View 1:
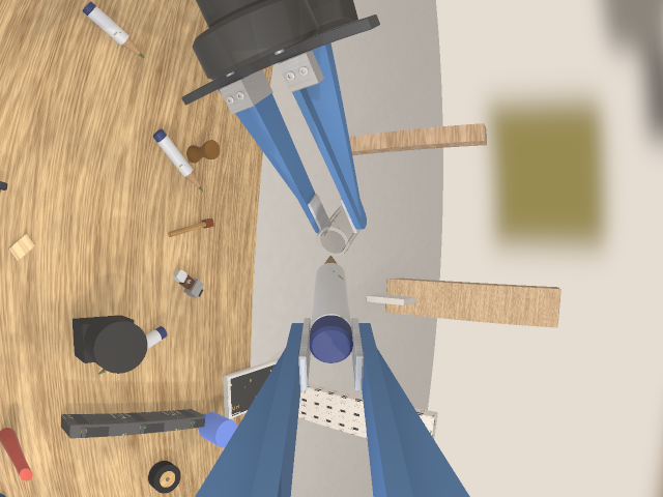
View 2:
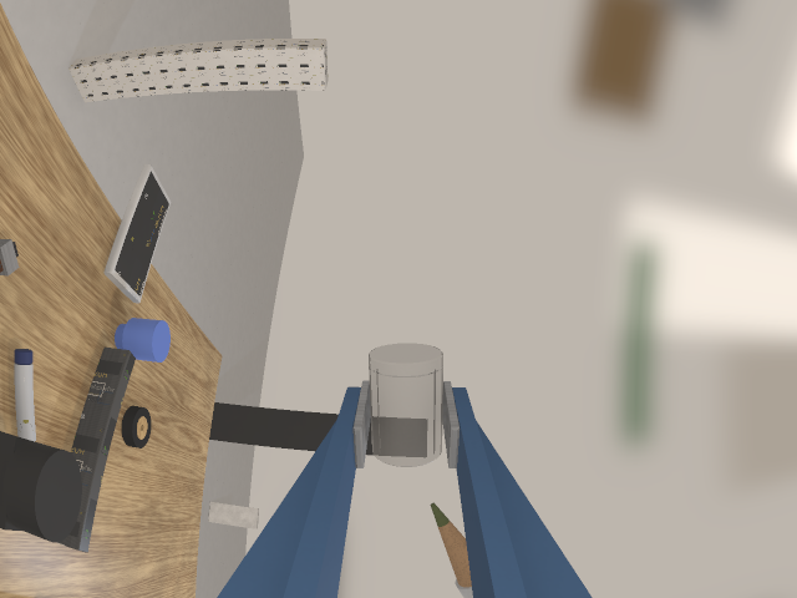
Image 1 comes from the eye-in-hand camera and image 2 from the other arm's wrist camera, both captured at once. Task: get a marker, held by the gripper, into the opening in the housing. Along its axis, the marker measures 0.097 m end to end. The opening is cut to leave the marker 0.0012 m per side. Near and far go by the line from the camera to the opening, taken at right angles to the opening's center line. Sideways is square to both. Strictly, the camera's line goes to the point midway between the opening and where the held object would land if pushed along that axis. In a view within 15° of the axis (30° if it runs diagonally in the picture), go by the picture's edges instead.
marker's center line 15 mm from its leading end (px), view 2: [452, 538]
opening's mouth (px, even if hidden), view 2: [407, 450]
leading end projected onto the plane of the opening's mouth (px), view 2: [433, 452]
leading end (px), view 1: [330, 256]
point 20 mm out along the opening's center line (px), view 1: [319, 260]
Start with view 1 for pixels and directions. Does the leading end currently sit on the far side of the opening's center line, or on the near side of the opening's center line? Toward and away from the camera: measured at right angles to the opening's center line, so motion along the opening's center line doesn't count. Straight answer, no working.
near side
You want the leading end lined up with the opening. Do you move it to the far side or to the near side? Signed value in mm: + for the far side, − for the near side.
+6.8
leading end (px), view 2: [432, 504]
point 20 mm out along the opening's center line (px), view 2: [407, 502]
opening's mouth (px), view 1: [332, 242]
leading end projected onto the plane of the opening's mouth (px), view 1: [343, 238]
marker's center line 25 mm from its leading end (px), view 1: [330, 271]
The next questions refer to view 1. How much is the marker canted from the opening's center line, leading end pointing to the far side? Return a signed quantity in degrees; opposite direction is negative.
+28
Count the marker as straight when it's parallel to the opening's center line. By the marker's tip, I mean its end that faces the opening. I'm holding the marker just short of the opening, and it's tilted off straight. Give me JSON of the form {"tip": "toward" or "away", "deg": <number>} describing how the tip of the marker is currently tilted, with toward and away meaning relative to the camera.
{"tip": "away", "deg": 28}
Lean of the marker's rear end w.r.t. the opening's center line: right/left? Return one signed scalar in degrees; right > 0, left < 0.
+10
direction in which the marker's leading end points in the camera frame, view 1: [-0.01, -0.28, 0.96]
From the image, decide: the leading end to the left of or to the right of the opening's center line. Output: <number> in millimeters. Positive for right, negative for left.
+4.2
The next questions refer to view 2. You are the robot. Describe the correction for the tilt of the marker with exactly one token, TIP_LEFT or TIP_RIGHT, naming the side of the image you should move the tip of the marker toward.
TIP_RIGHT
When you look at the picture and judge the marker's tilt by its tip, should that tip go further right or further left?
The tip should go further right.
